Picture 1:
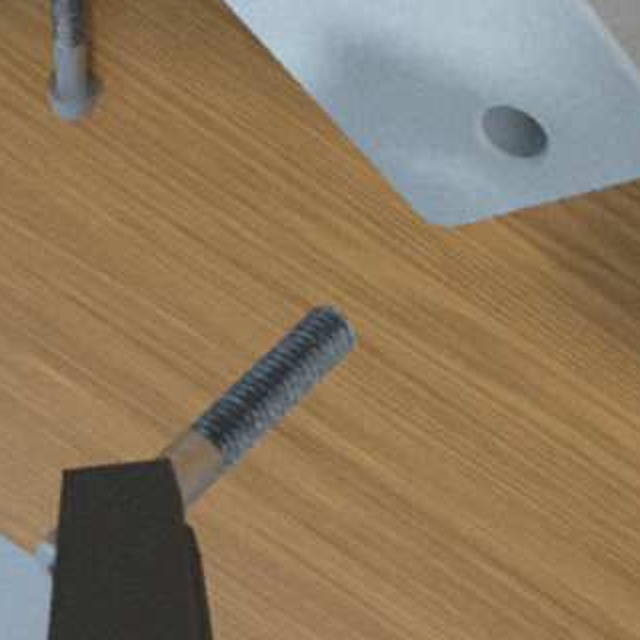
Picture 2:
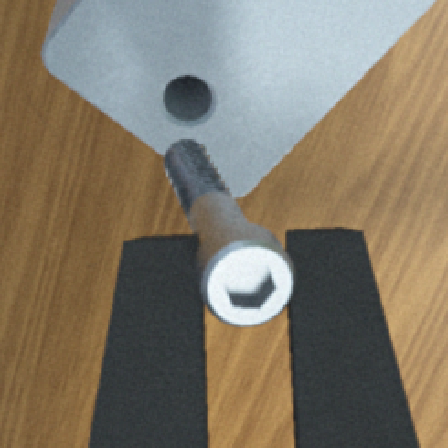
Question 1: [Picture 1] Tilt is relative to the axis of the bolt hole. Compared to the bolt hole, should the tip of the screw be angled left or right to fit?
Left.

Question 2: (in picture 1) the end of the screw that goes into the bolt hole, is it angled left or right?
right

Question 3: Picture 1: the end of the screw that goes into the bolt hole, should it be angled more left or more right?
left

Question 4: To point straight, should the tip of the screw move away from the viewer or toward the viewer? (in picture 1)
toward

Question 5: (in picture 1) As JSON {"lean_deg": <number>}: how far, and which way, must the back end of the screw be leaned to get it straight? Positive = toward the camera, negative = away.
{"lean_deg": -7.9}

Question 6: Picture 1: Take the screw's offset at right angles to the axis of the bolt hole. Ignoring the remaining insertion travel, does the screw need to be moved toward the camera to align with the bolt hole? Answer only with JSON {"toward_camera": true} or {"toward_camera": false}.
{"toward_camera": true}

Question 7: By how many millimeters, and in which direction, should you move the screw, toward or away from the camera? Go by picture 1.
0.7 mm toward the camera

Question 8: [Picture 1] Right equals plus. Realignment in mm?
4.9 mm

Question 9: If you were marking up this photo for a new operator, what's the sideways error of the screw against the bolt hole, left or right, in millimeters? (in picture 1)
Left, 4.9 mm

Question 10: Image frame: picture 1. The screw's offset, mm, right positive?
-4.9 mm
